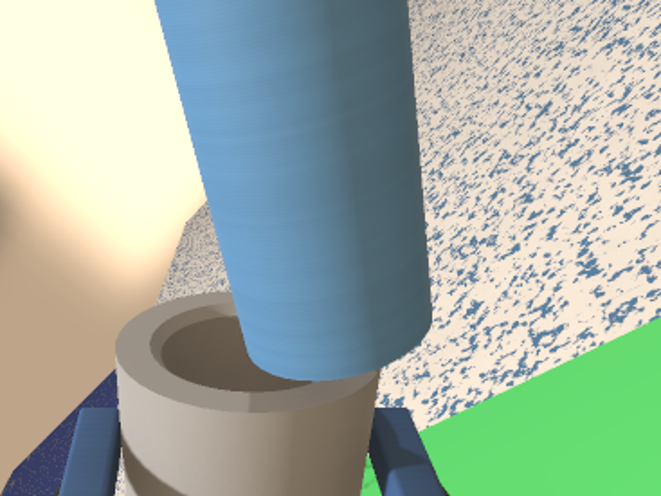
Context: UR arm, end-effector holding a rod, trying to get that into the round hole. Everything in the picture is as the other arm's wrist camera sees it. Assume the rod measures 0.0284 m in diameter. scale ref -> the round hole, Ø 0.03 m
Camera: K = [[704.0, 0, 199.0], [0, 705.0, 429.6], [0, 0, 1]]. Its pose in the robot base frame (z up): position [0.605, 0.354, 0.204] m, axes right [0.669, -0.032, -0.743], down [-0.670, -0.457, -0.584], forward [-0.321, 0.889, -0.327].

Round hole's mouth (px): (247, 342)
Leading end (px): (336, 326)
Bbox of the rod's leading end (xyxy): [246, 281, 431, 381]
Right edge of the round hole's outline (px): (335, 347)
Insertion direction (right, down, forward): [0.00, 0.83, 0.55]
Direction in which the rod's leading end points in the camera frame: [0.26, 0.77, 0.58]
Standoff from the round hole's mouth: 7.6 mm
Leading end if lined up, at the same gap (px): (249, 300)
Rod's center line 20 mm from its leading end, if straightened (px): (351, 194)
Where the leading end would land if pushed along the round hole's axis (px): (331, 369)
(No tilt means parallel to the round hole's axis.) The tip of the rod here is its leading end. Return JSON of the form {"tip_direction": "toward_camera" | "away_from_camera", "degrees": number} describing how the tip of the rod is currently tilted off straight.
{"tip_direction": "away_from_camera", "degrees": 5.7}
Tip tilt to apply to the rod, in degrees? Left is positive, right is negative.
+14.5°
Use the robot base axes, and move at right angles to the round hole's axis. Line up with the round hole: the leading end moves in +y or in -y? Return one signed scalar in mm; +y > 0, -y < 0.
10.2
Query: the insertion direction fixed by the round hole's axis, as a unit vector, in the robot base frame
[-0.74, 0.11, -0.67]
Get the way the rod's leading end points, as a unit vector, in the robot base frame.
[-0.53, 0.16, -0.83]
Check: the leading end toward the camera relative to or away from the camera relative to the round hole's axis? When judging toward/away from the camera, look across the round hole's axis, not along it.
Toward
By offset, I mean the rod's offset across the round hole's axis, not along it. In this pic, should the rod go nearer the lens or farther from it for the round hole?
Farther
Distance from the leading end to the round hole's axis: 16.2 mm
